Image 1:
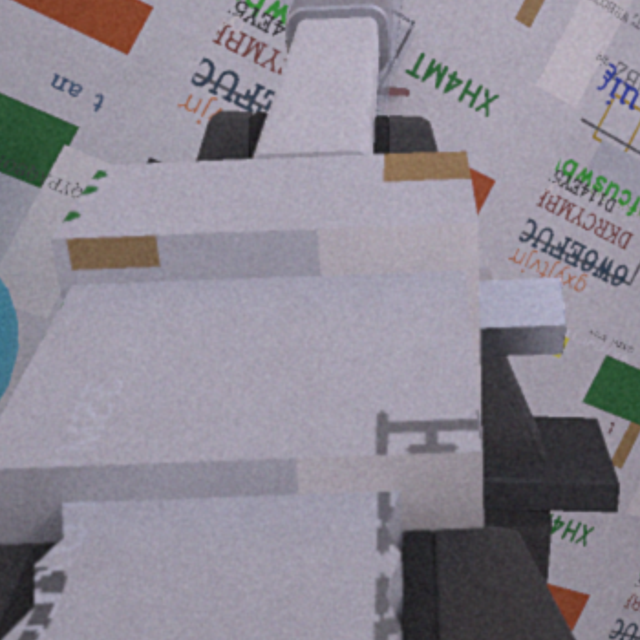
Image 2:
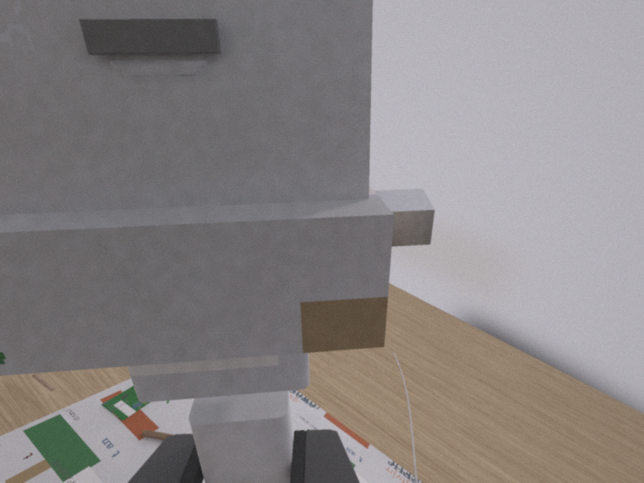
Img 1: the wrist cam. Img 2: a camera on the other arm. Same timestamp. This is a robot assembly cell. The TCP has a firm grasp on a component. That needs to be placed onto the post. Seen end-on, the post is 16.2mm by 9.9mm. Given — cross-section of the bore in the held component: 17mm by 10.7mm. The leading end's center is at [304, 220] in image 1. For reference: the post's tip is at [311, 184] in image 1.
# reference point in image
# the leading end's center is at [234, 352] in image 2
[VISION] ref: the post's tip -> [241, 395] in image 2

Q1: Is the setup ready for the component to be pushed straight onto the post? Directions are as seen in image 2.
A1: Yes. It's lined up and straight, so guide it straight on.
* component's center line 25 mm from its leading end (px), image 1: [280, 341]
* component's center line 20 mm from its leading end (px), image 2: [216, 240]
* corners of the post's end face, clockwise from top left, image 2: [200, 377], [288, 370], [288, 416], [185, 425]
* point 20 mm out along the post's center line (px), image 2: [226, 299]
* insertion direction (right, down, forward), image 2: [0.02, 0.91, 0.41]
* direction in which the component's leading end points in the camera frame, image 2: [0.02, 0.91, 0.41]
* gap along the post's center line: 9.7 mm
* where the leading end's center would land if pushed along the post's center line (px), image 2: [240, 395]
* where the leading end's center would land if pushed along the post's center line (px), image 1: [310, 184]
